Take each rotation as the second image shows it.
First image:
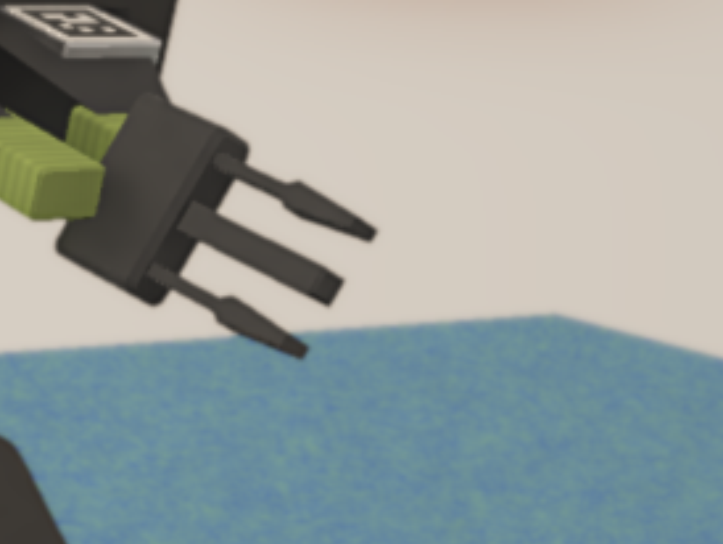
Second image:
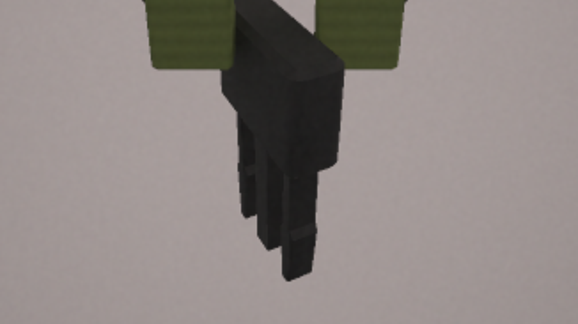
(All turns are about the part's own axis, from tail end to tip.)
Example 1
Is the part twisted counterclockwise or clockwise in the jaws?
Counterclockwise
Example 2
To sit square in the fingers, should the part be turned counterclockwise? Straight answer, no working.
No
